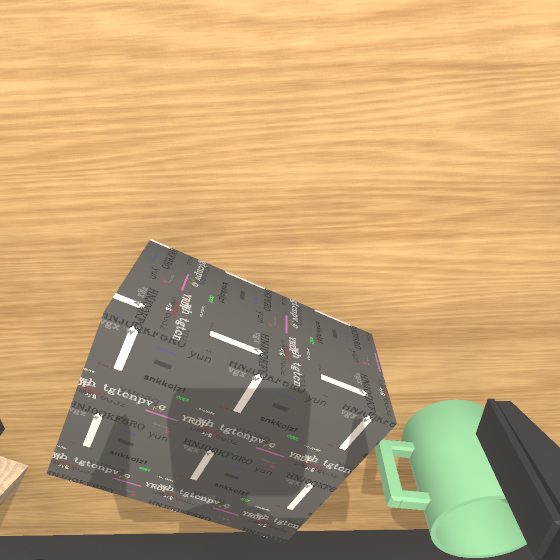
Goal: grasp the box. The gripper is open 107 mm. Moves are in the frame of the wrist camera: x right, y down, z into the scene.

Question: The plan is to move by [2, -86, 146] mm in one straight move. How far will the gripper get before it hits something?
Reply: All the way
